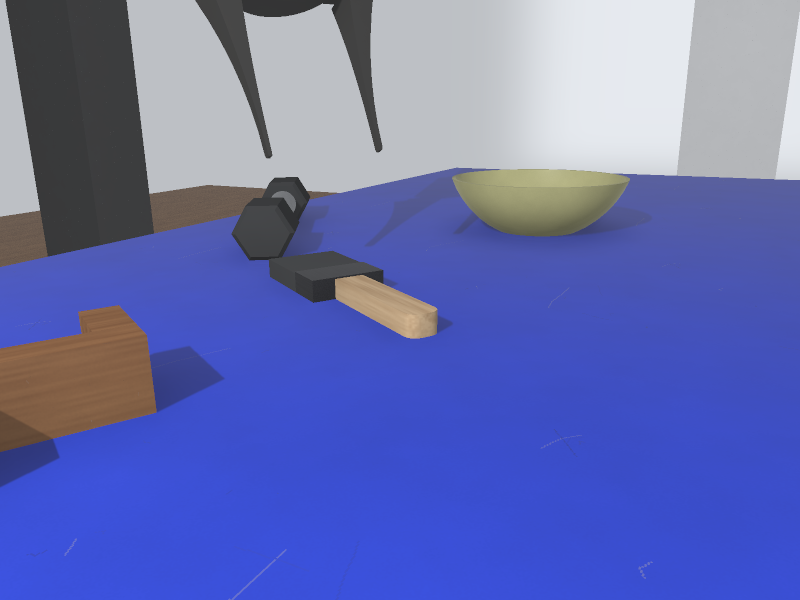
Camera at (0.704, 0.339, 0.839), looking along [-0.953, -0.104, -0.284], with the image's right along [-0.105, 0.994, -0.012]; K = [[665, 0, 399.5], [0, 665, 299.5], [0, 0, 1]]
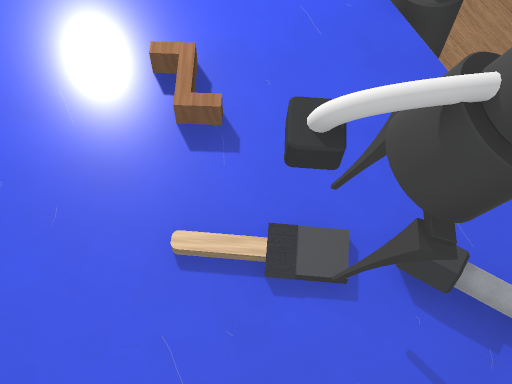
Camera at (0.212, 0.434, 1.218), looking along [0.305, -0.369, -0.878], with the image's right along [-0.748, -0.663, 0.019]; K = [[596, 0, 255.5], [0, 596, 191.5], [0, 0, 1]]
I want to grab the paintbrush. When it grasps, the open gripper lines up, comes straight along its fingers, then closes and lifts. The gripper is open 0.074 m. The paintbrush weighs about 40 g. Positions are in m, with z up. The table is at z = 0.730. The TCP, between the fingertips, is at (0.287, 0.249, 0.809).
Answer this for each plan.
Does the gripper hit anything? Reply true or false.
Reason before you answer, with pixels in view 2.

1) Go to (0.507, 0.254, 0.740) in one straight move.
Path of the gripper's tip: (333, 231) to (142, 126)
Height above the table: 0.079 m to 0.010 m
After 0.184 m, a finger hits the Z-shaped part at (177, 104).
Answer: true
